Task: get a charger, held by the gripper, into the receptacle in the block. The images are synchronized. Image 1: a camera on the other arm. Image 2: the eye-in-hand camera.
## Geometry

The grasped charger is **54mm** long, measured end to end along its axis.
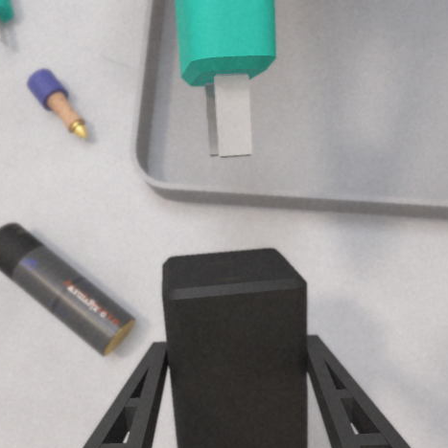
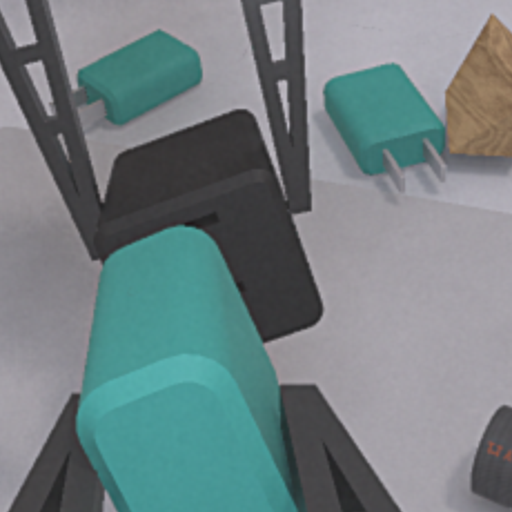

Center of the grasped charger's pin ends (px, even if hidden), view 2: (187, 282)
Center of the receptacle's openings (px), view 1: (222, 270)
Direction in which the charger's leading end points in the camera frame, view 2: [0.03, -0.28, 0.96]
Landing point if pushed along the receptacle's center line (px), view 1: (235, 278)
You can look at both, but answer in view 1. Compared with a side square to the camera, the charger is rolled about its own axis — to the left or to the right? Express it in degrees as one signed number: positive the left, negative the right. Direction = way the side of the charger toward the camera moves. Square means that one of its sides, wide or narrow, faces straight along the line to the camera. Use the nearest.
-11
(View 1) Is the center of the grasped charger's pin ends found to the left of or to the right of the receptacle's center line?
Right
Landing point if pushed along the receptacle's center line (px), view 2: (186, 227)
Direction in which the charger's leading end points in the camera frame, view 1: [0.06, 0.97, 0.25]
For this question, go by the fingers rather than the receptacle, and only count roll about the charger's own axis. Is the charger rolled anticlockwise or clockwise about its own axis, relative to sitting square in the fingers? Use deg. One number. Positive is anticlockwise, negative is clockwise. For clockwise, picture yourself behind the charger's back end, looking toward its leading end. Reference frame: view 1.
21
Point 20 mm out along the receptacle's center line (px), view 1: (217, 185)
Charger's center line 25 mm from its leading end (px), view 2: (191, 363)
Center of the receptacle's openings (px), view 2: (212, 258)
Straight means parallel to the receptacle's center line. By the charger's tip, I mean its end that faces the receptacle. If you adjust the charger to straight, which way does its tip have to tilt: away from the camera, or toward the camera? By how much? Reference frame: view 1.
Away from the camera, 2 degrees
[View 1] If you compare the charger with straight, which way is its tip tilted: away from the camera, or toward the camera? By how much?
Toward the camera, 2 degrees
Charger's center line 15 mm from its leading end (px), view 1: (224, 78)
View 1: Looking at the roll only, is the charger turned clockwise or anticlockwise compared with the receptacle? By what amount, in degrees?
3° anticlockwise
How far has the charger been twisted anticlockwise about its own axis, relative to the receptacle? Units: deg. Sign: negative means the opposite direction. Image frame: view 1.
3
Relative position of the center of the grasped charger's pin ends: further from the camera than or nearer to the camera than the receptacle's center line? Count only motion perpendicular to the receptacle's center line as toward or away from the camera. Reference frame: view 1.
Nearer
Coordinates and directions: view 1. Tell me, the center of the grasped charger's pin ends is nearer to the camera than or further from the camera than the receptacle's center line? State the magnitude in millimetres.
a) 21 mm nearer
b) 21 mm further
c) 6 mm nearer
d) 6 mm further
c
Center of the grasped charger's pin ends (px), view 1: (229, 156)
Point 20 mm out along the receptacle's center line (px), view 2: (216, 302)
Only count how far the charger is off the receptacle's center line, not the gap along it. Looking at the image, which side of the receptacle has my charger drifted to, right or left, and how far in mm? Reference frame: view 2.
Left, 4 mm
